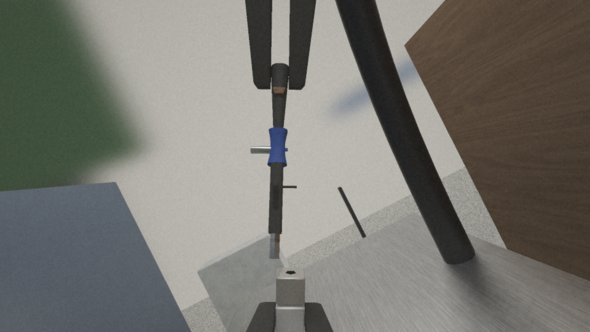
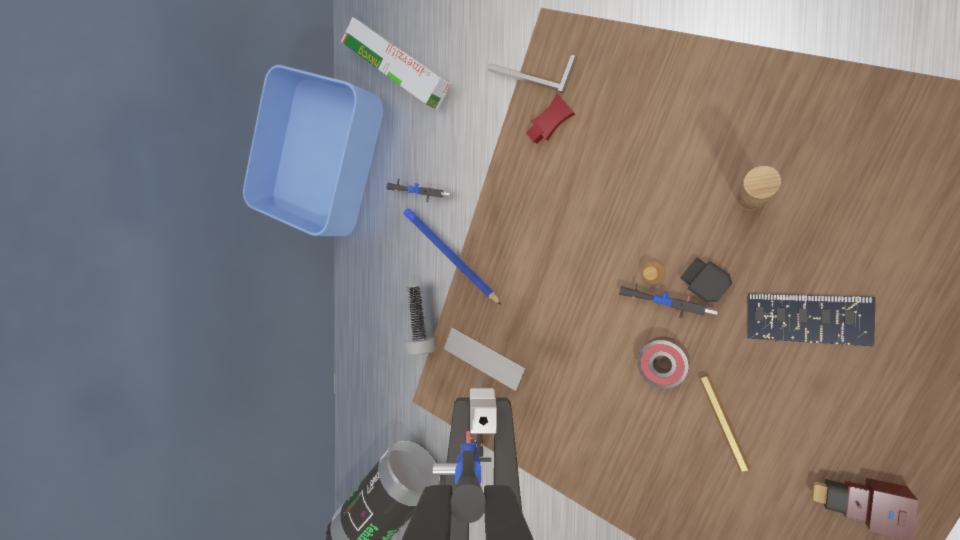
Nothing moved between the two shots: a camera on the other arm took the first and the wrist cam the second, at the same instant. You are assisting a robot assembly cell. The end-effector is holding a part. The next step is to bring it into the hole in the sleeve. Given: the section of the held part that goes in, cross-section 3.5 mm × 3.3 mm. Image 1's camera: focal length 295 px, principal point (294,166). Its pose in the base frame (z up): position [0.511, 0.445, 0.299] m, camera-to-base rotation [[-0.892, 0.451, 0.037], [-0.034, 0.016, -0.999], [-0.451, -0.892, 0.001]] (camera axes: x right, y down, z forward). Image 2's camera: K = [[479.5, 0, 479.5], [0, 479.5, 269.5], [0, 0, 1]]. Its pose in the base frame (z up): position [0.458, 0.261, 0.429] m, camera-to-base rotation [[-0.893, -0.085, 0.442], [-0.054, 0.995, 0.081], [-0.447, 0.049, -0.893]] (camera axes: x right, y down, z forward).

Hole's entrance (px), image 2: (483,420)
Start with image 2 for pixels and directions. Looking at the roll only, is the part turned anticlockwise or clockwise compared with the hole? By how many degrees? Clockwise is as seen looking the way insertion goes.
Can't tell exactly from this view: somewhere between 15° clockwise and 13° anticlockwise. I'd look again from closer, or from another side.
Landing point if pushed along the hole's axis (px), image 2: (468,437)
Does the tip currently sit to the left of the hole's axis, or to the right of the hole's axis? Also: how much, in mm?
6.0 mm left
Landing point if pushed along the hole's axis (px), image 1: (274,279)
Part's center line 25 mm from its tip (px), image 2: (468,459)
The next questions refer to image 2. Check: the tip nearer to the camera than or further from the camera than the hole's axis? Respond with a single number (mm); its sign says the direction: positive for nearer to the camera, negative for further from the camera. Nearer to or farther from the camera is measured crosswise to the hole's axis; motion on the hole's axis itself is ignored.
-6.7
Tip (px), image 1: (274,258)
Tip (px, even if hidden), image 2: (468,446)
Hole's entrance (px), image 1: (290,272)
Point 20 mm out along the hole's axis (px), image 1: (291,219)
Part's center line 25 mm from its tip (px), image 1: (276,188)
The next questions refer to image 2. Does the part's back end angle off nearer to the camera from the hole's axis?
Yes
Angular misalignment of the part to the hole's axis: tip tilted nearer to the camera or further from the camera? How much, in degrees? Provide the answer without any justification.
16° further
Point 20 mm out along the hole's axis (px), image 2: (484,443)
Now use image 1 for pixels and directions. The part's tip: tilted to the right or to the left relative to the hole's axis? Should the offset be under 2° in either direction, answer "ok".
ok
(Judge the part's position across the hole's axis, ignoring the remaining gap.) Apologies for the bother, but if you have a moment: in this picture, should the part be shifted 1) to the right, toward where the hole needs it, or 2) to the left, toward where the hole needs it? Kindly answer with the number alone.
1
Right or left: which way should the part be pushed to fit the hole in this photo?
It should be pushed to the right.
